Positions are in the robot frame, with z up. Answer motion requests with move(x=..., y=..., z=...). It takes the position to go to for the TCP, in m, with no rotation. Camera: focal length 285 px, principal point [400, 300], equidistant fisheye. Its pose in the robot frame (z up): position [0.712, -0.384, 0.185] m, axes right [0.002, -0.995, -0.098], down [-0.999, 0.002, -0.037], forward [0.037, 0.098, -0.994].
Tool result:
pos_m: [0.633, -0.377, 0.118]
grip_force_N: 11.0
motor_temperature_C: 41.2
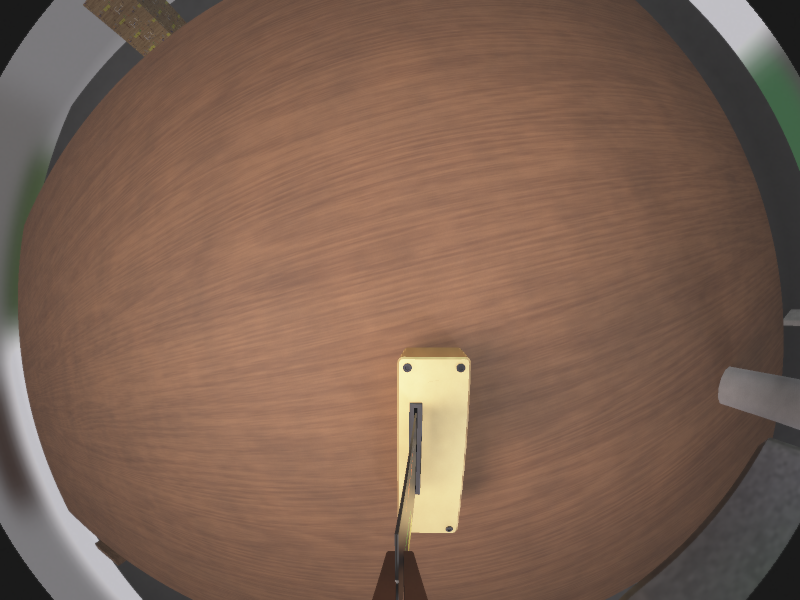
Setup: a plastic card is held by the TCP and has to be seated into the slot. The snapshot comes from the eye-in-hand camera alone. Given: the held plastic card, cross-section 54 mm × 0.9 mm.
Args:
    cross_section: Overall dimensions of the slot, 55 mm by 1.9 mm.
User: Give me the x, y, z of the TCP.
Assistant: [0.633, -0.377, 0.118]
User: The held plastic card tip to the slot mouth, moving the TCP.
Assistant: move(x=0.633, y=-0.377, z=0.112)
